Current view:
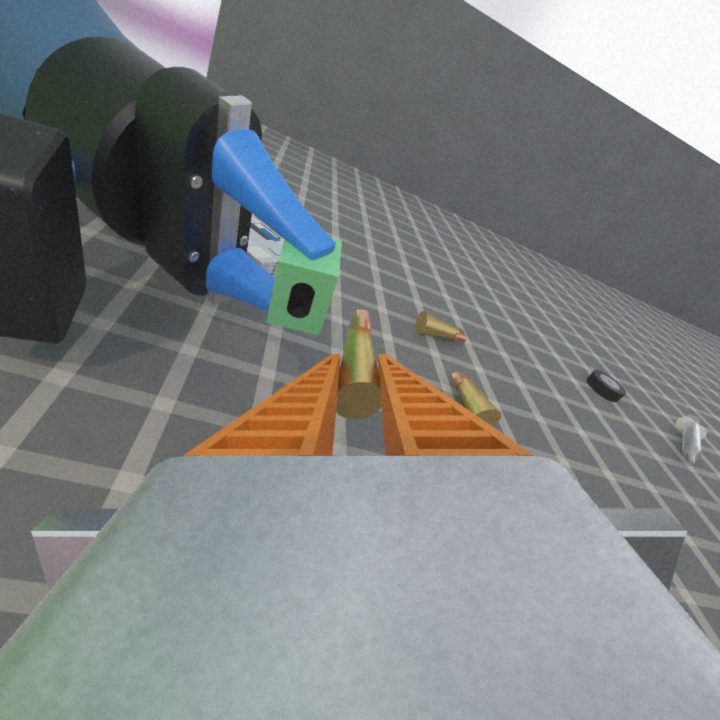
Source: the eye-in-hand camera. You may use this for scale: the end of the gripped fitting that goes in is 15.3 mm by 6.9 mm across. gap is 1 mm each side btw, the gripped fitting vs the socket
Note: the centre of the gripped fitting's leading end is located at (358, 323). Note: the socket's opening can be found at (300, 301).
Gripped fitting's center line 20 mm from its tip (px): (358, 361)
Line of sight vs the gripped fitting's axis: 43°
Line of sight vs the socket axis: 40°
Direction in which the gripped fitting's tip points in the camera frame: [0.00, -0.75, 0.67]
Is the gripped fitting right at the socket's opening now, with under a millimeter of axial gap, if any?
Yes
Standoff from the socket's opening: 0.2 mm
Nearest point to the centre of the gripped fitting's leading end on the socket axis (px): (300, 301)
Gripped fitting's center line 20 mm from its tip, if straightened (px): (357, 360)
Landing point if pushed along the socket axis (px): (358, 323)
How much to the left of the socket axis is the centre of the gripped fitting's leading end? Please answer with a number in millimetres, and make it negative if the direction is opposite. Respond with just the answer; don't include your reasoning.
-22.6
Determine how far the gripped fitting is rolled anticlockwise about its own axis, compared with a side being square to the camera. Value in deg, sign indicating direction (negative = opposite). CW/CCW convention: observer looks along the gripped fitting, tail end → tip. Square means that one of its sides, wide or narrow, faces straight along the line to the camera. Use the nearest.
-17
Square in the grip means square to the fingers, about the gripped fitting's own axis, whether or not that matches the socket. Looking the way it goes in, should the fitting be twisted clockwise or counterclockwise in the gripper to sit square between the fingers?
It should be twisted counterclockwise in the gripper.
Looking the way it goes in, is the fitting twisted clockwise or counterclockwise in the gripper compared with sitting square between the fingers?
It's twisted clockwise in the gripper.
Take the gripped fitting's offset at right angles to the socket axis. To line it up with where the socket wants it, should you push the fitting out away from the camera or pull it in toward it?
Pull in
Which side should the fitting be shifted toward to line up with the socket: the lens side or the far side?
the lens side
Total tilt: 1°
